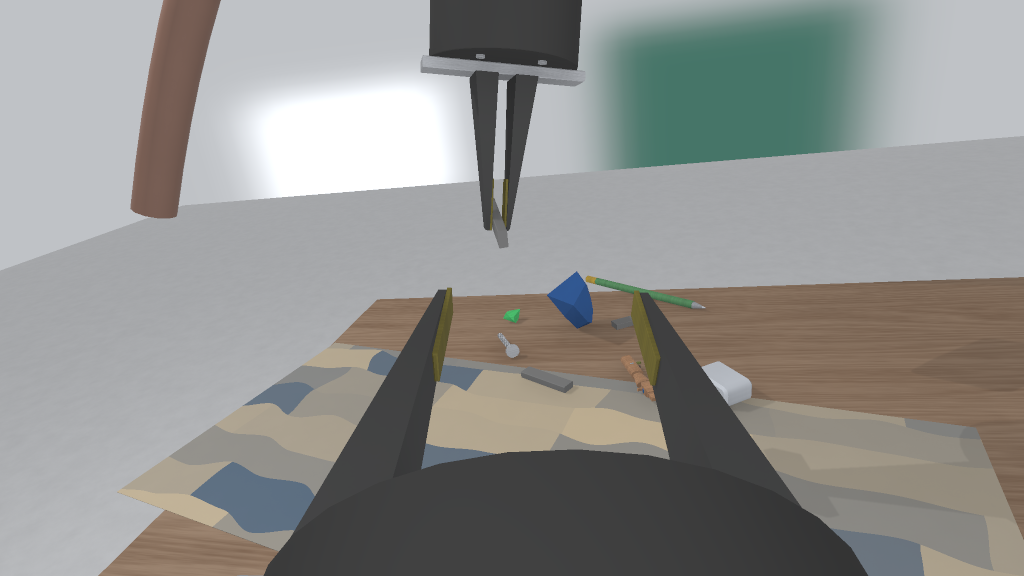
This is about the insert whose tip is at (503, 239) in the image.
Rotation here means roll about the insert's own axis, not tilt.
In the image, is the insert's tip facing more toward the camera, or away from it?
toward
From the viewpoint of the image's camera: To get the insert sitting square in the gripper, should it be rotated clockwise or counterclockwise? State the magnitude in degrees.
clockwise, 12°
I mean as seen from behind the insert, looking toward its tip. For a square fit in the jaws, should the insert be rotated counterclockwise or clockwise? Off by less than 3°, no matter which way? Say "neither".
counterclockwise
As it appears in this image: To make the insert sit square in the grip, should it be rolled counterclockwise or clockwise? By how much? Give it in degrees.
clockwise, 12°
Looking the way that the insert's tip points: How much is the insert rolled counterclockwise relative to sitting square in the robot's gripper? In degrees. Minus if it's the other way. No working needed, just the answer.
-12
